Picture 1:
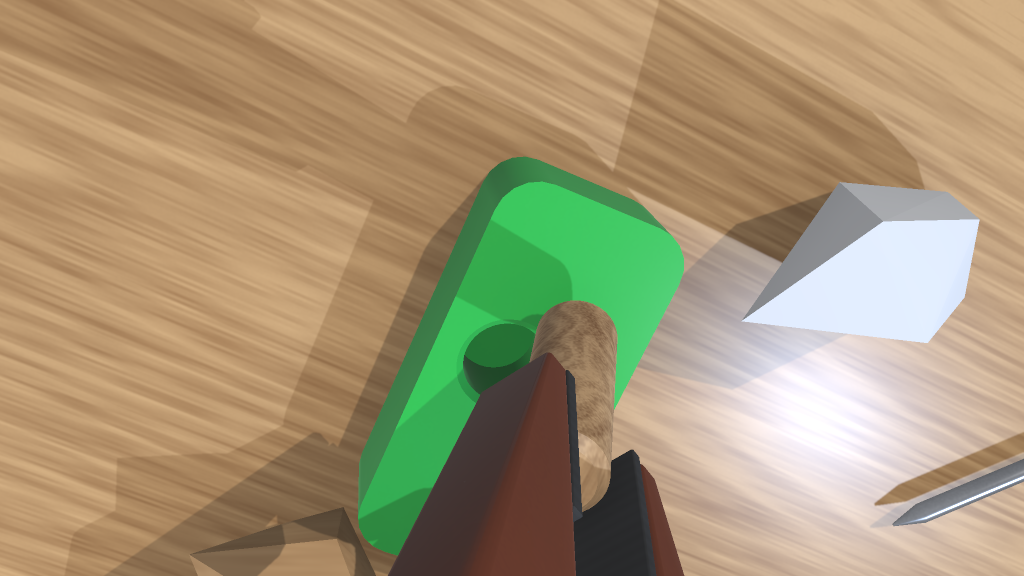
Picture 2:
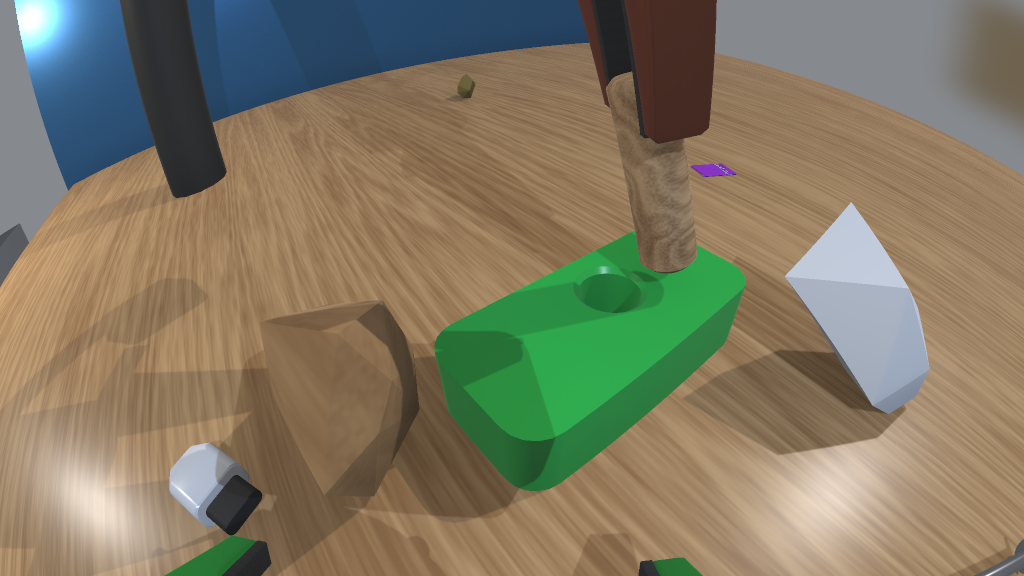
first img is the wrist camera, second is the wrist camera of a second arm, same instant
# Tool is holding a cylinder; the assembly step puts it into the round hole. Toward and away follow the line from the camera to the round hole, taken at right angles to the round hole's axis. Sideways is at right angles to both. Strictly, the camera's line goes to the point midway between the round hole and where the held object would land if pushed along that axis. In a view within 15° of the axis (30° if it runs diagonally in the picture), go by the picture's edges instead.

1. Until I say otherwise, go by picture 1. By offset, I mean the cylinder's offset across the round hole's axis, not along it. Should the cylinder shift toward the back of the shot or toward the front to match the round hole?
Toward the back
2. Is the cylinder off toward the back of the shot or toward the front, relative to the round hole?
Toward the front
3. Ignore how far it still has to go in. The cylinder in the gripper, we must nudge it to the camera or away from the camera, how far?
Away from the camera, 4.6 mm.
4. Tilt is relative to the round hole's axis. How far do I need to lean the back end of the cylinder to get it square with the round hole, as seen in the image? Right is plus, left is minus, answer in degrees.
14.7°
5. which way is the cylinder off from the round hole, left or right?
right
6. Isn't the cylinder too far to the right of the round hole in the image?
Yes
